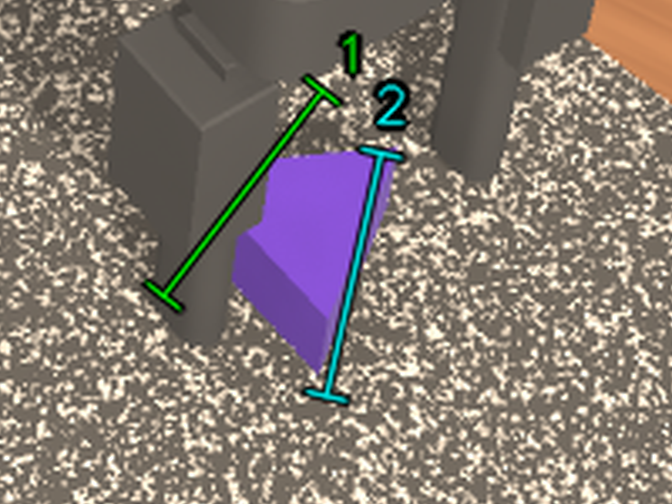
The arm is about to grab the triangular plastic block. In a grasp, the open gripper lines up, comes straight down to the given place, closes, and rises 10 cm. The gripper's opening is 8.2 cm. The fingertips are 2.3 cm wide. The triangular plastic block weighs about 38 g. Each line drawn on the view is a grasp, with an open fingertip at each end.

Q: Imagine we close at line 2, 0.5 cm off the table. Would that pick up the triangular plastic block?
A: Yes
